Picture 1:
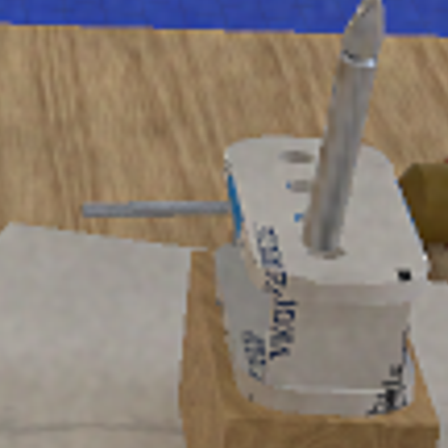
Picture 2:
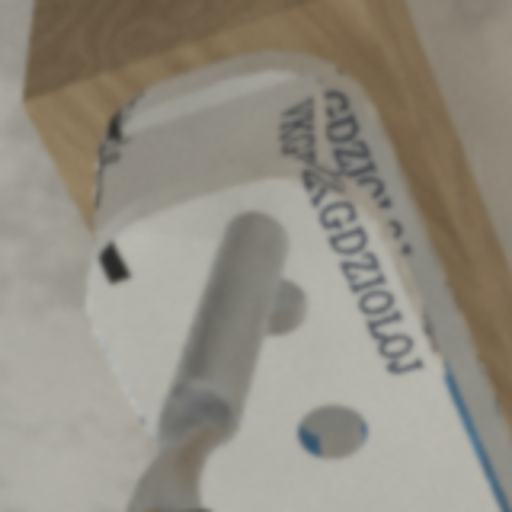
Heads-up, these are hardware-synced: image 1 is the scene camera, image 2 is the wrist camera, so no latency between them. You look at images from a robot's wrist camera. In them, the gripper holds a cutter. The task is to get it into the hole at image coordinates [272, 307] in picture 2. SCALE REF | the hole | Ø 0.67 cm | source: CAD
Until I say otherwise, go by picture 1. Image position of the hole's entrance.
(325, 251)

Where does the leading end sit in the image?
(319, 244)

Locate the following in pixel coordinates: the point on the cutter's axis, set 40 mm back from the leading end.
(367, 18)

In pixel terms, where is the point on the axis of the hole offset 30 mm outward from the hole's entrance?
(345, 69)

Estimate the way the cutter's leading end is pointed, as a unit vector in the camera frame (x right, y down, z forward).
[-0.05, 0.74, 0.67]

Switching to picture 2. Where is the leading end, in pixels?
(256, 240)

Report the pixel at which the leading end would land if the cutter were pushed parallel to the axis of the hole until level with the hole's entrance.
(255, 210)

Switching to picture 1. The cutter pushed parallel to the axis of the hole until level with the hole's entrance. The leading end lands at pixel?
(316, 273)

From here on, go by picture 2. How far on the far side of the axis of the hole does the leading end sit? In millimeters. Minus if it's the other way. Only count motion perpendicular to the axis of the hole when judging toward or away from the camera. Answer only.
-10.5

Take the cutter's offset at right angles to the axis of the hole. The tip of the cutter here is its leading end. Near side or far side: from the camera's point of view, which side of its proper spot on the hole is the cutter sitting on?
Near side

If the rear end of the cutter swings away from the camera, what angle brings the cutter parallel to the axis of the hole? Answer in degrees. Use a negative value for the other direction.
11.3
